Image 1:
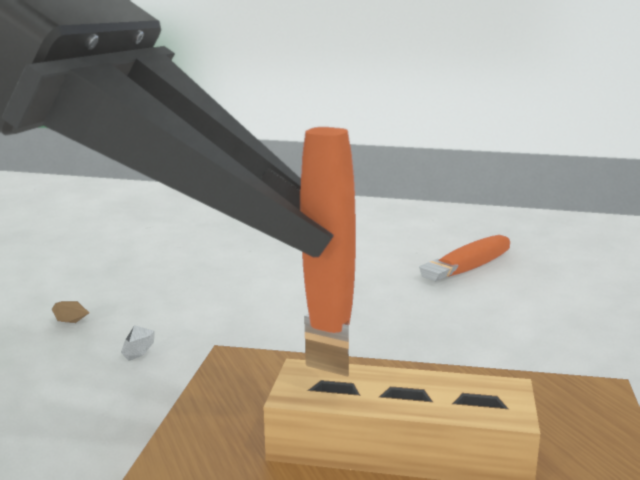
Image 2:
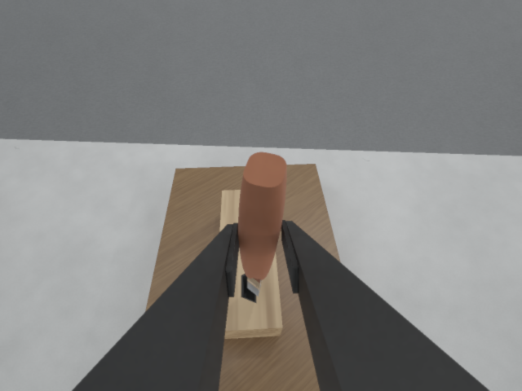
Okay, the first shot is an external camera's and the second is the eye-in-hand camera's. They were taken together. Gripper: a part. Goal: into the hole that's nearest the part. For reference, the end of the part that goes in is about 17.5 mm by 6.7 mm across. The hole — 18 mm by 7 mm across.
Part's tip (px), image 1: (331, 367)
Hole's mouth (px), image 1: (335, 387)
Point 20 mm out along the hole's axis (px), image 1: (335, 339)
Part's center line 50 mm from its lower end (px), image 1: (328, 240)
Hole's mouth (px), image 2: (248, 285)
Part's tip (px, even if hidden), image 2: (256, 279)
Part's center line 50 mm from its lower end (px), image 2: (259, 234)
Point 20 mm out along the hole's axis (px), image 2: (247, 272)
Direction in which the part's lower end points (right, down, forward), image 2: [-0.04, 0.61, 0.79]
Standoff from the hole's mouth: 11 mm
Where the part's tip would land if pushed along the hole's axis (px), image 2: (256, 286)
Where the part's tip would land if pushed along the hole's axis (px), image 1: (331, 393)
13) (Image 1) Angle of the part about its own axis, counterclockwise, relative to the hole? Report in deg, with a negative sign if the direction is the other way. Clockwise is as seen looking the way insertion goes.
-17
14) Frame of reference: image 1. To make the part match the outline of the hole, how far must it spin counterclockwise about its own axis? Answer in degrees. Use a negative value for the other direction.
17
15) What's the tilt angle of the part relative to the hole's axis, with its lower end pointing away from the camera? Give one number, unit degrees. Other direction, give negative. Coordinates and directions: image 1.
2
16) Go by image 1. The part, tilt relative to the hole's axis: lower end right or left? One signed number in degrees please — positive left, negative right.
-1
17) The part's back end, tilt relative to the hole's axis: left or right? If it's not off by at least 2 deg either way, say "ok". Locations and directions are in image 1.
ok
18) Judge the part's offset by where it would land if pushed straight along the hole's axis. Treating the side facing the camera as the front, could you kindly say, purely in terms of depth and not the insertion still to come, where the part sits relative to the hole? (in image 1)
In front of it
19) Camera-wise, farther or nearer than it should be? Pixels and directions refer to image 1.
Nearer
